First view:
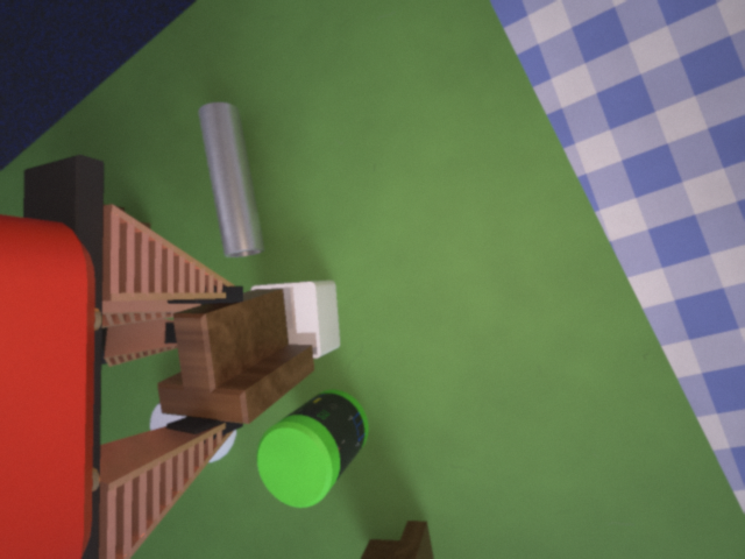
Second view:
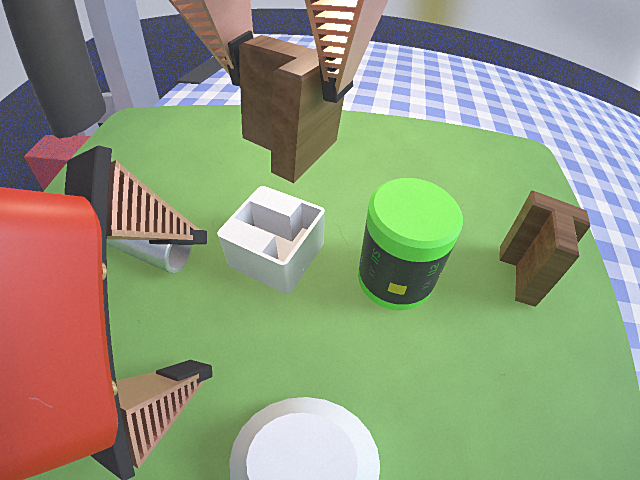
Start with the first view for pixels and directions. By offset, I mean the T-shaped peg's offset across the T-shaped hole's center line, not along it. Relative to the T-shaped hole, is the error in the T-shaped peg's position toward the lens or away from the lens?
Toward the lens

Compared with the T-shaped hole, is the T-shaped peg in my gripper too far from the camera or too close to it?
It's too close to the camera.

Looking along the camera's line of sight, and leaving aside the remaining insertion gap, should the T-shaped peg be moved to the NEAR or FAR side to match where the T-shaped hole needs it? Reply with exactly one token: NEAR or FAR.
FAR

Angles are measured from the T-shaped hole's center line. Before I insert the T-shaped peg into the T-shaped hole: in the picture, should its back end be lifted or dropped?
Lifted

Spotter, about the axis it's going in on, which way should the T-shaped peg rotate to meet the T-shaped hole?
Counterclockwise

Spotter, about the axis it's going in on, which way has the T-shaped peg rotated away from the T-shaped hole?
Clockwise
